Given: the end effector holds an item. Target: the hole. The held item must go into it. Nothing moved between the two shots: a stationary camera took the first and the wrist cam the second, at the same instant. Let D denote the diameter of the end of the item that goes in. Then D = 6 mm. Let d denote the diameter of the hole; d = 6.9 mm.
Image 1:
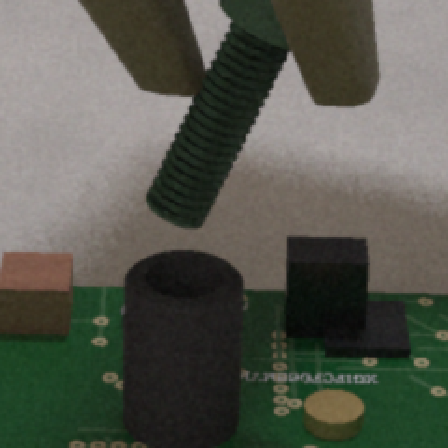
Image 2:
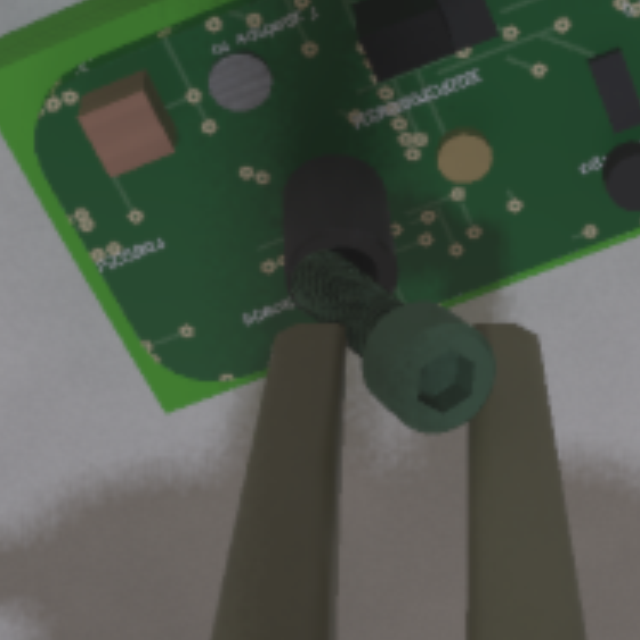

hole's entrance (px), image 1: (183, 277)
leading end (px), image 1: (173, 211)
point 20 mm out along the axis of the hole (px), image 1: (187, 75)
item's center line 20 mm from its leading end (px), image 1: (268, 21)
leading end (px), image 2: (319, 280)
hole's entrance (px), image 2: (342, 278)
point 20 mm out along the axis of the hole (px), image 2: (355, 404)
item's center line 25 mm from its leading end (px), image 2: (443, 378)
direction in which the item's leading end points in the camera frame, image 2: [-0.46, -0.30, 0.83]
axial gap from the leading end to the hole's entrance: 4.8 mm
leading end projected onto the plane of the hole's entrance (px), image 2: (317, 253)
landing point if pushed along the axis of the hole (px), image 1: (173, 257)
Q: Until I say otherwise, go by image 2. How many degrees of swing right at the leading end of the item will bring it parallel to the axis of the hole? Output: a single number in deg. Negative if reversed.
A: +21
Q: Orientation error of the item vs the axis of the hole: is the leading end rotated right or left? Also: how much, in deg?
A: left, 21°
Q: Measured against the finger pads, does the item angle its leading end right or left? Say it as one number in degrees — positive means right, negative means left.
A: -28
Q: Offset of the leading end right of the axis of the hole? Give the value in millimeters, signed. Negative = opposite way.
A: -2.1
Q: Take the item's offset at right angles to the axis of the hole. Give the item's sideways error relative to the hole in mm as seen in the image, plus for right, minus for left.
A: -2.1 mm
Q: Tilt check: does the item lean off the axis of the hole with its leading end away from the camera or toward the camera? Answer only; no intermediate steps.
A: away
